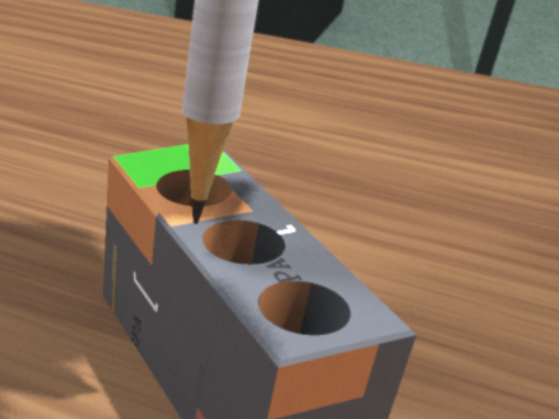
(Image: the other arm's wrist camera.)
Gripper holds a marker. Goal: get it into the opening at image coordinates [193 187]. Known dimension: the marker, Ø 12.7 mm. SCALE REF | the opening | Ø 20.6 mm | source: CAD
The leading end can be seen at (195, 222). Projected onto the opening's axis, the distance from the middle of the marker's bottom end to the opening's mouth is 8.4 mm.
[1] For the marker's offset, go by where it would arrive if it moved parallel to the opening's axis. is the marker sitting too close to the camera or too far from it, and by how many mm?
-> too close to the camera, 32.3 mm
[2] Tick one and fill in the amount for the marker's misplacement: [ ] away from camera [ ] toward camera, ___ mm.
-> Toward camera, 32.3 mm
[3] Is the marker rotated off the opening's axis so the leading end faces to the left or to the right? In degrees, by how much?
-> Left, 1.1°
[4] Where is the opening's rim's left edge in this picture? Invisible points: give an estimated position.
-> (156, 184)
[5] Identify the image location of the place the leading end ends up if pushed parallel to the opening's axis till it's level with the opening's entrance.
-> (192, 252)
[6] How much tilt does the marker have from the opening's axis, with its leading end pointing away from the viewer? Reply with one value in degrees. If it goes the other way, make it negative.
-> -2.0
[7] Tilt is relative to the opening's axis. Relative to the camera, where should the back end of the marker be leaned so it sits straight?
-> Toward the camera
